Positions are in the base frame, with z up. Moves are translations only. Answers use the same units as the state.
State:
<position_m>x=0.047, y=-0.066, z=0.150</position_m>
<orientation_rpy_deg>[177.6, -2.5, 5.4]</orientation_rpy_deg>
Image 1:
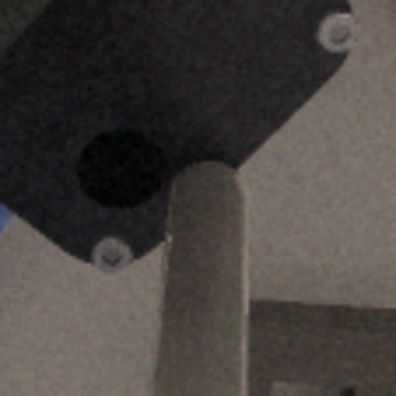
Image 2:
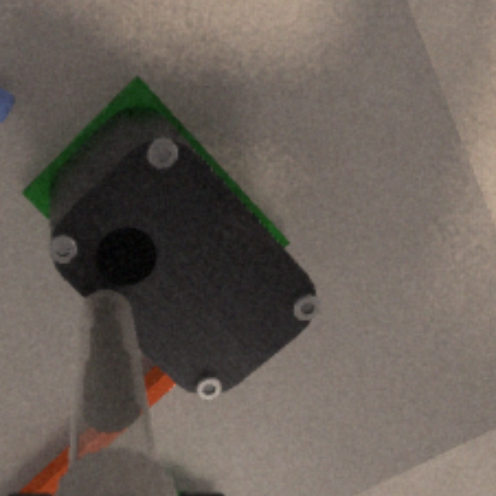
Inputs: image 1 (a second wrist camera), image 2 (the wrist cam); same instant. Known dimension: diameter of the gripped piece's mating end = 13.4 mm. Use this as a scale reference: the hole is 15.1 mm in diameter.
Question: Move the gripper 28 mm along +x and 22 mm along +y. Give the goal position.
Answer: x=0.075, y=-0.044, z=0.150

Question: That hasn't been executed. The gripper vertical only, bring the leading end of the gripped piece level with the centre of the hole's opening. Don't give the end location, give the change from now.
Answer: x=0.000, y=0.000, z=-0.001
